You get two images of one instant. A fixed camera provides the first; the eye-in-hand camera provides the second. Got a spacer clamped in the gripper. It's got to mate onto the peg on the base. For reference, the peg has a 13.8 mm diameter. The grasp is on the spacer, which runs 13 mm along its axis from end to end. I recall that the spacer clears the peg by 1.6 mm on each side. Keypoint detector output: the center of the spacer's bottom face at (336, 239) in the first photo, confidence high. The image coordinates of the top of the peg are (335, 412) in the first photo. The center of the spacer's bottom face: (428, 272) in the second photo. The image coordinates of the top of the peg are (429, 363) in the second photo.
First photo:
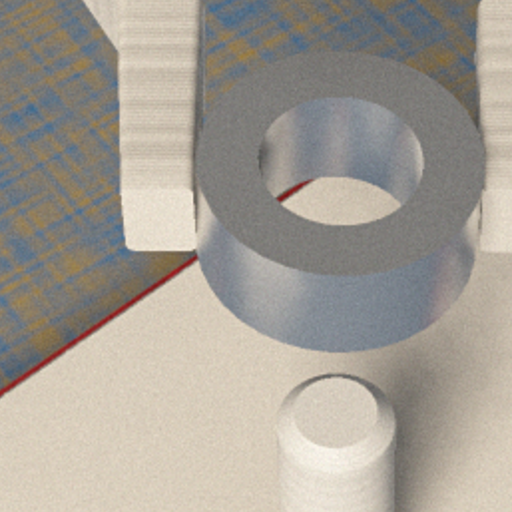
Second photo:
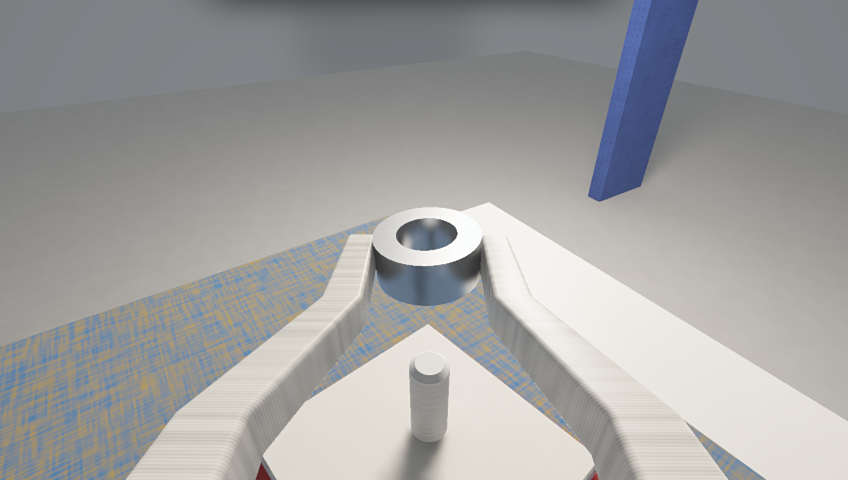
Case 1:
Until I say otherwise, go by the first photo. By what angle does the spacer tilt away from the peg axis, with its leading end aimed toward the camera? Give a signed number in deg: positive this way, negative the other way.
0
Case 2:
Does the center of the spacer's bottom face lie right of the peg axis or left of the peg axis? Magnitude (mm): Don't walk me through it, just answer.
Right, 0.3 mm
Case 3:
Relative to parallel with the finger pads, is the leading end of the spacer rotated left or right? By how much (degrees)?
Left, 3°
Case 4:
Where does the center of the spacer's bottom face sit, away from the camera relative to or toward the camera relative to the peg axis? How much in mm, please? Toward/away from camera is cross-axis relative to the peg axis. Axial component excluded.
Toward, 2.4 mm
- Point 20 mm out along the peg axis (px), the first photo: (334, 309)
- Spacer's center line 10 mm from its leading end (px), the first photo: (339, 179)
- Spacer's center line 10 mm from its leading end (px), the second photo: (427, 243)
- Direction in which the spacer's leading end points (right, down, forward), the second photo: [0.04, 0.83, 0.56]
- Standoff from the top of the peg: 35.9 mm
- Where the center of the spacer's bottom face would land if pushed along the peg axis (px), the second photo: (428, 357)
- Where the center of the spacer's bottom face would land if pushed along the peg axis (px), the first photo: (338, 430)
